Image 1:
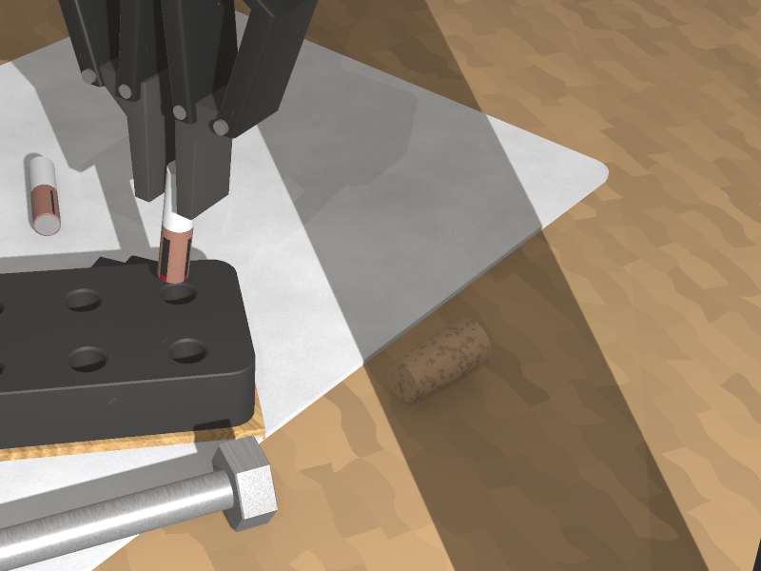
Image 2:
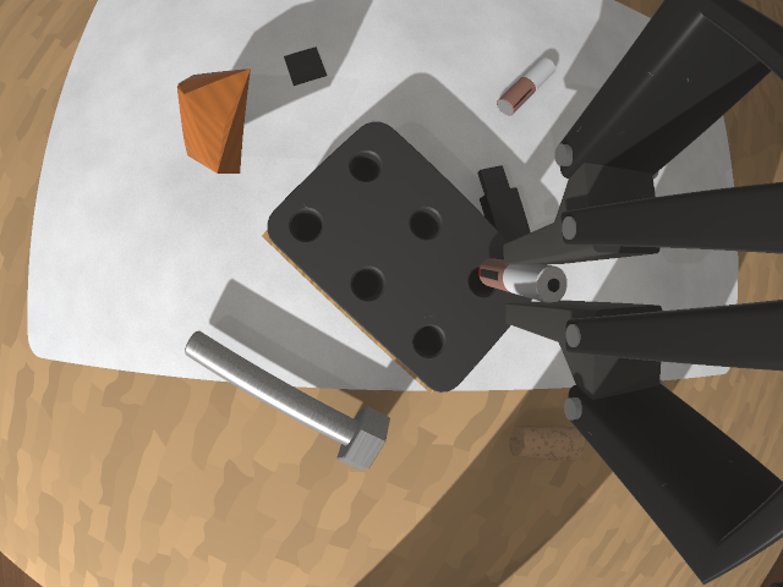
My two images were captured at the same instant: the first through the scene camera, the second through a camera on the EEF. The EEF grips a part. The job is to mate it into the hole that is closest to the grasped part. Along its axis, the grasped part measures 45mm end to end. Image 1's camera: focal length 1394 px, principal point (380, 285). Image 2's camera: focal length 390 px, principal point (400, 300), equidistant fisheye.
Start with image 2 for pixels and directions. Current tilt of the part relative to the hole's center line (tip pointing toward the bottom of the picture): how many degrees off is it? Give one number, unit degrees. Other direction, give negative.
-7
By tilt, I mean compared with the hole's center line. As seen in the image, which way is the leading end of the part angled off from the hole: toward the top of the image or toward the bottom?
top
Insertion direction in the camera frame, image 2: [-0.16, -0.02, 0.99]
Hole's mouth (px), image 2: (483, 280)
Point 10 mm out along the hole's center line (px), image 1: (177, 269)
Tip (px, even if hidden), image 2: (491, 272)
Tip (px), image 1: (172, 274)
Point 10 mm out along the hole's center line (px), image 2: (493, 280)
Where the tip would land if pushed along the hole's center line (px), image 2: (485, 273)
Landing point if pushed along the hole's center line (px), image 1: (173, 288)
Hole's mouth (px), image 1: (178, 293)
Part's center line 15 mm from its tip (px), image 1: (176, 239)
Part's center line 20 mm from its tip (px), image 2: (514, 277)
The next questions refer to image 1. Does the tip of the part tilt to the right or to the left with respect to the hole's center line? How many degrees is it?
Left, 6°
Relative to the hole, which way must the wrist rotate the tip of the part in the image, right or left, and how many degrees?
Right, 6 degrees
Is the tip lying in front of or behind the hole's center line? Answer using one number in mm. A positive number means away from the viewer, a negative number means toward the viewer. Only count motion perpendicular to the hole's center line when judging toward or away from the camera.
+2.6
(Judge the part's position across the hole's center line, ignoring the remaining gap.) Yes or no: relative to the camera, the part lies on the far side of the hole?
Yes
